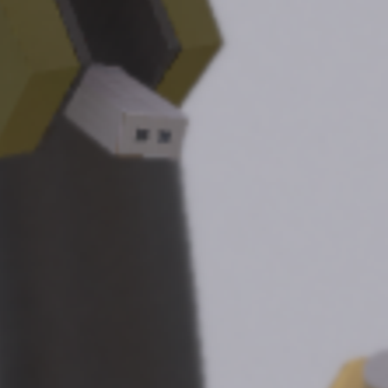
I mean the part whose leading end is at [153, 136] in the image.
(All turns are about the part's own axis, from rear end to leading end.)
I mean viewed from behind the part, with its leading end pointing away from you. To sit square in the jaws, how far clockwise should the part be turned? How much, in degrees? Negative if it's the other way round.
+14

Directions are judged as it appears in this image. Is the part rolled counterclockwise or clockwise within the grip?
clockwise

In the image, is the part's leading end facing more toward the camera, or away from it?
toward

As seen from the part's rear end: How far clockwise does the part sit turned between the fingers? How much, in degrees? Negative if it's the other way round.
-14
